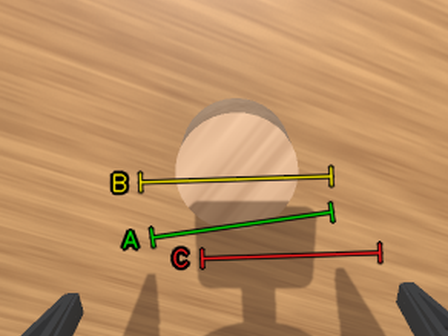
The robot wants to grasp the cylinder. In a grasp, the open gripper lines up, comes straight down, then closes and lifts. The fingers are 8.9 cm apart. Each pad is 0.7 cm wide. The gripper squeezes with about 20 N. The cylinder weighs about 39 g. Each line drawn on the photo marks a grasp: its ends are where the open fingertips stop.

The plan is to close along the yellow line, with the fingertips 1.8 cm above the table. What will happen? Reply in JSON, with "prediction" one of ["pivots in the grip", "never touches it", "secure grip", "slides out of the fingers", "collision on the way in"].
{"prediction": "secure grip"}
